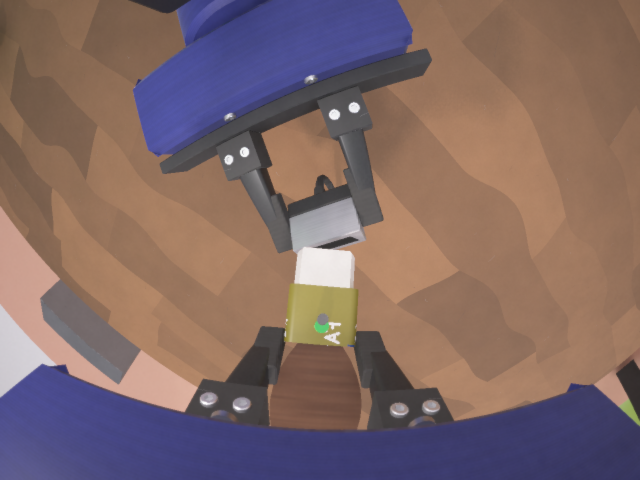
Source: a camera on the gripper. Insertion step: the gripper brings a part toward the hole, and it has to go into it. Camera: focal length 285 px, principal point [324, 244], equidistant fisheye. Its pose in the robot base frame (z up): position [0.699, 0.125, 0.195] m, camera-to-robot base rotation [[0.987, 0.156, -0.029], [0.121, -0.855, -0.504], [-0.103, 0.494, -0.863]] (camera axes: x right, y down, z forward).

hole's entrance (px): [330, 245]
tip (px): [326, 251]
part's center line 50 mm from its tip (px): [316, 382]
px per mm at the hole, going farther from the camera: 1.0
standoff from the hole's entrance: 4.8 mm
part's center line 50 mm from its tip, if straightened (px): [351, 382]
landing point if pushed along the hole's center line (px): [324, 240]
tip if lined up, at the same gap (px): [332, 256]

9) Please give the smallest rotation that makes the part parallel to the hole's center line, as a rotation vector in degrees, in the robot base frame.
[-6, 10, 9]

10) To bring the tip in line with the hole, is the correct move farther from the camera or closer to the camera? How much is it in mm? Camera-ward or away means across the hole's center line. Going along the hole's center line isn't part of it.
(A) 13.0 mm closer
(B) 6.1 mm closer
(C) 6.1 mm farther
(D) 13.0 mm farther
C

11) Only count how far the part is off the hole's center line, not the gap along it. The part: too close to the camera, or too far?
Too close

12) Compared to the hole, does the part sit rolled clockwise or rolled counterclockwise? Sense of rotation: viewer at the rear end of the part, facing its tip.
clockwise

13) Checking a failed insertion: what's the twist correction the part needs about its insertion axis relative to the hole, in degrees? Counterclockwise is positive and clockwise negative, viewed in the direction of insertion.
23°

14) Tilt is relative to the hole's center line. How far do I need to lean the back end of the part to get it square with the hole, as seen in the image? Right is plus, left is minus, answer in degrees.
14°

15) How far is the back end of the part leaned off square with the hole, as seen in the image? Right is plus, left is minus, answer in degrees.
-14°

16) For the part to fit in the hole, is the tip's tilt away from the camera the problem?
No

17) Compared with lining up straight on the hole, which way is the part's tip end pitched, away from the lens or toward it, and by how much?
Toward the lens, 4°

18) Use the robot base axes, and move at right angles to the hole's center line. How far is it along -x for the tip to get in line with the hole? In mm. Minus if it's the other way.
-2.4

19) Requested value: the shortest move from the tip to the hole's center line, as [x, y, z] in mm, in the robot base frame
[2.4, -4.4, -3.9]
